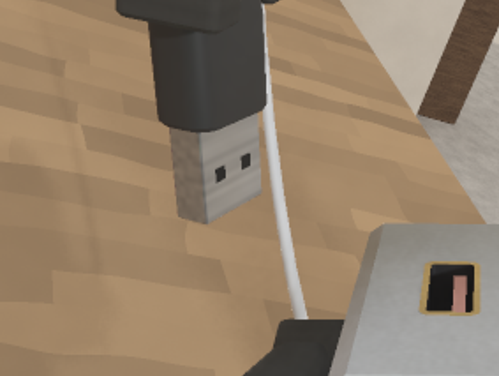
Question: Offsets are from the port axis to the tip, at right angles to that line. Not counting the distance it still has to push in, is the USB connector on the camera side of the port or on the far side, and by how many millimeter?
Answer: On the far side, 28.1 mm.
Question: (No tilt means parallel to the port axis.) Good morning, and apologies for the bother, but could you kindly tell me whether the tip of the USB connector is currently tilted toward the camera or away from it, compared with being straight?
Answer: Away
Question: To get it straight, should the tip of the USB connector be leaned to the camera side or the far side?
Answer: Lean it 4.1° to the camera side.
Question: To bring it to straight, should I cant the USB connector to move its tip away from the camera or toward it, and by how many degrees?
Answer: Tip toward the camera, 4.1°
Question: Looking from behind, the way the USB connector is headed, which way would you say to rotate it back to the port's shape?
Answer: Counterclockwise.
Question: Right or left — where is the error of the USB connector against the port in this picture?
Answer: Left
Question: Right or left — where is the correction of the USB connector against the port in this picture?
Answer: Right
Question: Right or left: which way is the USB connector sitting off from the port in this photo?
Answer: left
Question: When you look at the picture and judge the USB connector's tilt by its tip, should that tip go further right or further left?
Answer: The tip should go further right.
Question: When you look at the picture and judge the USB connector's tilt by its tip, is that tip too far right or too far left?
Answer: The tip is too far left.
